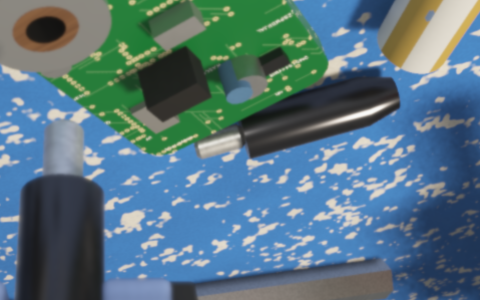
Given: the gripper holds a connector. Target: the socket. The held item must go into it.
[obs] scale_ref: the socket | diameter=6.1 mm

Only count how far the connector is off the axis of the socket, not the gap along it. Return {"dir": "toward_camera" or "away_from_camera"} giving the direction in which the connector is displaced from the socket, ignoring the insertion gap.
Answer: {"dir": "away_from_camera"}
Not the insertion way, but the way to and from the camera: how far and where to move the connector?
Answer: 1.5 mm closer to the camera
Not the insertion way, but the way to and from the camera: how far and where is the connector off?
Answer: 1.5 mm too far from the camera
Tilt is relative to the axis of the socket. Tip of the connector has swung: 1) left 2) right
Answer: 2
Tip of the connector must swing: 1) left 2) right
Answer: 1
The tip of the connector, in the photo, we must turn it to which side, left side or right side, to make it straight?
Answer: left
